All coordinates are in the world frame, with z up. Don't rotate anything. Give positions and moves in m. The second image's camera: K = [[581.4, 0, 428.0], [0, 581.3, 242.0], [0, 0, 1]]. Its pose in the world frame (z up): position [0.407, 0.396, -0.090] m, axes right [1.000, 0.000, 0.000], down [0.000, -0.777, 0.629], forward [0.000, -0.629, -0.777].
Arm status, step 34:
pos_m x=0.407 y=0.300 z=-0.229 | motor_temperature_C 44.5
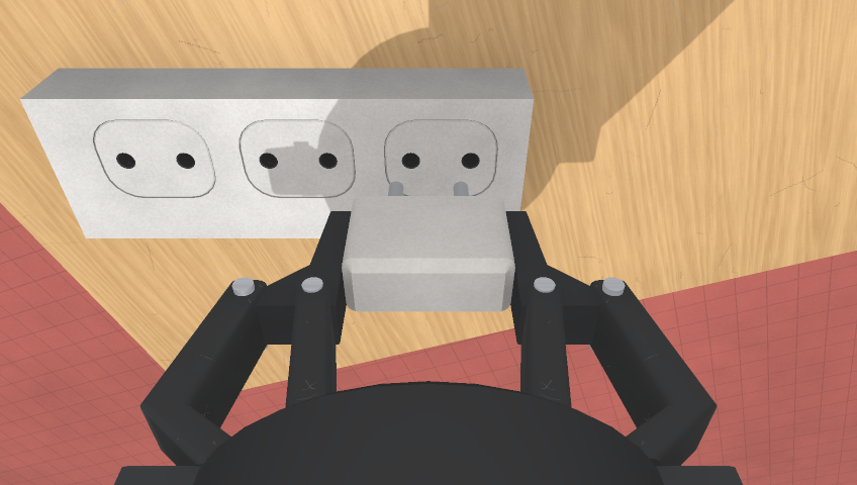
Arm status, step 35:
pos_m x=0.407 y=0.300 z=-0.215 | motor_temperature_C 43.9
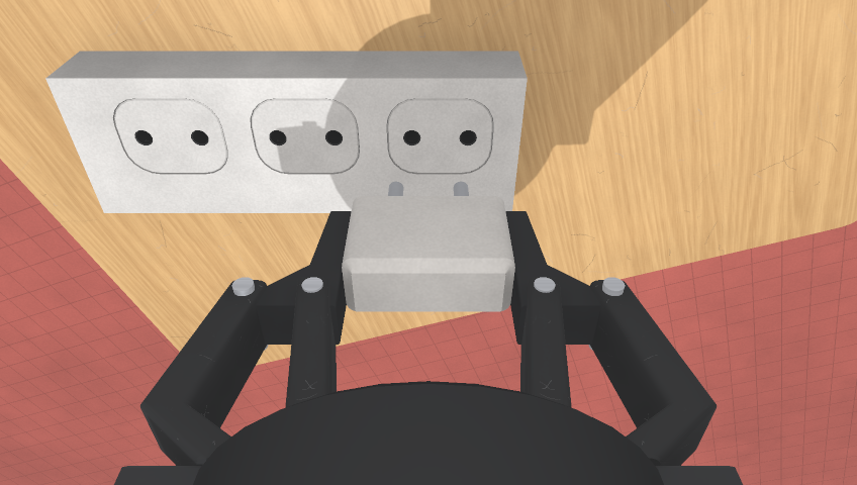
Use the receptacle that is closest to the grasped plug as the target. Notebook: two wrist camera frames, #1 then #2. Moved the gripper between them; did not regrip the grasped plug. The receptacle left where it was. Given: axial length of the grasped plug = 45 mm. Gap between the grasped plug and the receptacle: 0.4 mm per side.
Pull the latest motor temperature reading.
43.9 C

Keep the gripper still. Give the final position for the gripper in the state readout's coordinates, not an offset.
x=0.407 y=0.300 z=-0.215
